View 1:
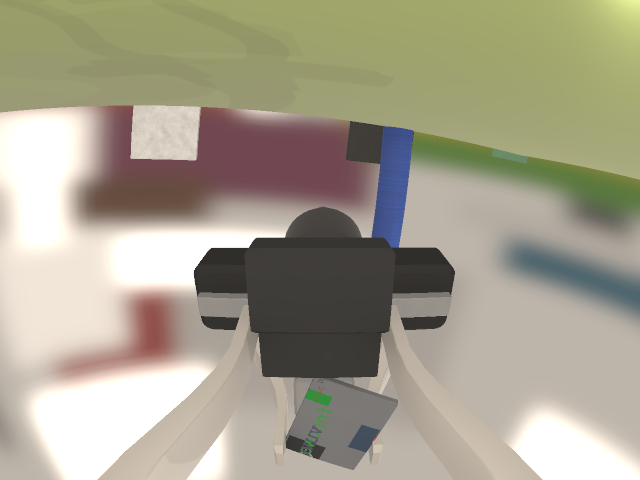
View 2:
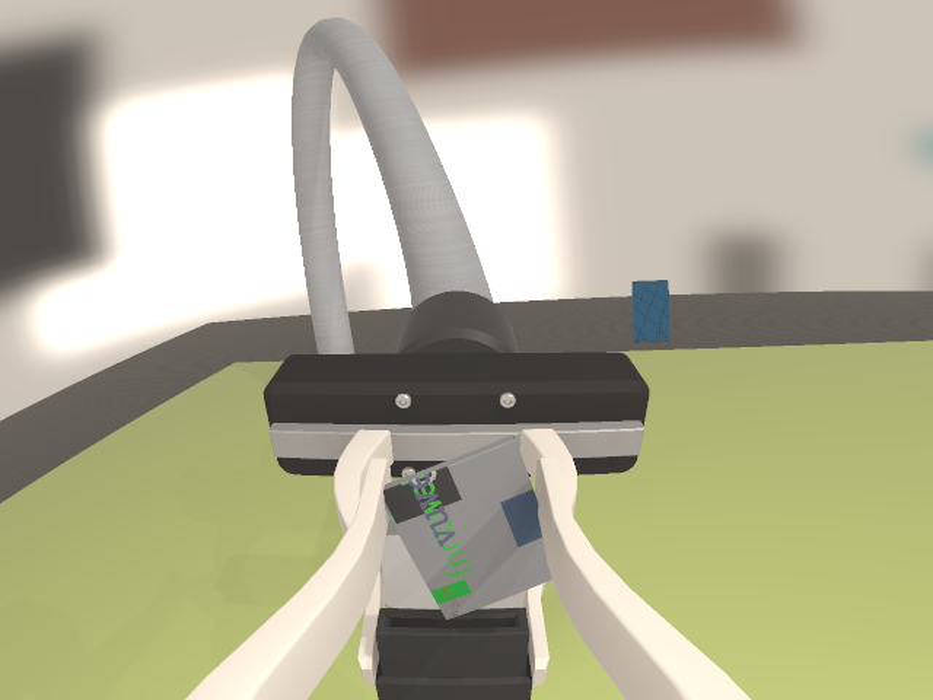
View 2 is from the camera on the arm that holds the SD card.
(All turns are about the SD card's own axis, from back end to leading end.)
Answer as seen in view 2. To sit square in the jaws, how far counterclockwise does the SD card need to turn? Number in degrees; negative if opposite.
-9
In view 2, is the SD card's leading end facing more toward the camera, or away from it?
away
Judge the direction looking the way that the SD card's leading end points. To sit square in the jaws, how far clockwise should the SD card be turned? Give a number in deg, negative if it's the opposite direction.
9
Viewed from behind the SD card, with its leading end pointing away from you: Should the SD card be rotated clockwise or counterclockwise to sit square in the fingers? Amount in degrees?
clockwise, 9 deg
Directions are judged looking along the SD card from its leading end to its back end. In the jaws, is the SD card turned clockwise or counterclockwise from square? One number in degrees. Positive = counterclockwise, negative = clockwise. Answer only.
-9
